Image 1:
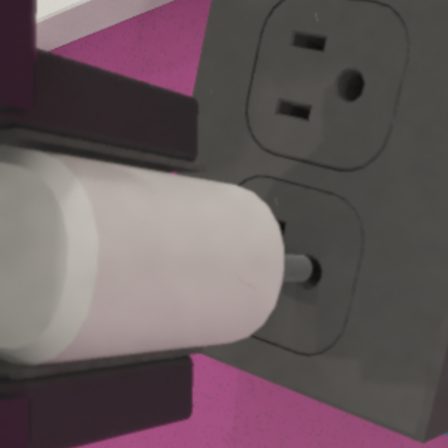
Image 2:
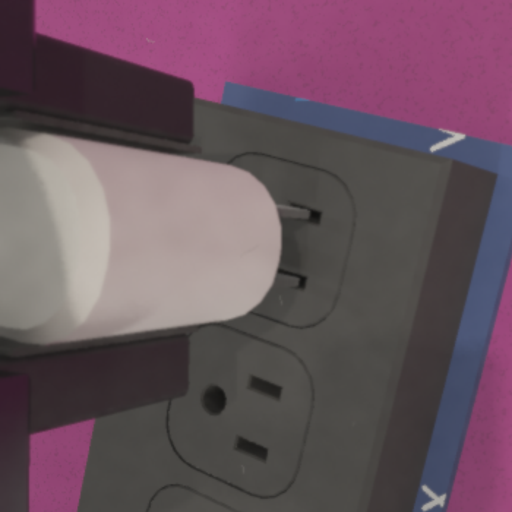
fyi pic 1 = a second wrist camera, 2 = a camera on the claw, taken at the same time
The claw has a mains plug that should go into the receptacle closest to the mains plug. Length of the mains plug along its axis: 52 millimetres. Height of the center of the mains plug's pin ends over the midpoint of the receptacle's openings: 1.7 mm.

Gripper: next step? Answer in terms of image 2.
Turn the mains plug 4.1 degrees clockwise, as seen from its rear end. Then push it straight in.
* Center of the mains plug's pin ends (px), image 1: (276, 262)
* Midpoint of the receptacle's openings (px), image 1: (282, 264)
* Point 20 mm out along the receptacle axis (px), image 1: (203, 261)
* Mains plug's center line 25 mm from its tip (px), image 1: (171, 259)
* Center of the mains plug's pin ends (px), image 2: (268, 240)
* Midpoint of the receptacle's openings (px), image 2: (274, 239)
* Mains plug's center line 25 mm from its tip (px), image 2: (170, 238)
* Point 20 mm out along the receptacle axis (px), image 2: (200, 237)
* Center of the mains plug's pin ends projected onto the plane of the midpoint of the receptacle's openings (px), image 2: (273, 240)
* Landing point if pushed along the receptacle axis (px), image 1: (282, 262)
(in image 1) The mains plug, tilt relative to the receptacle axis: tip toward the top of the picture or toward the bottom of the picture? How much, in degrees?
0.0 degrees
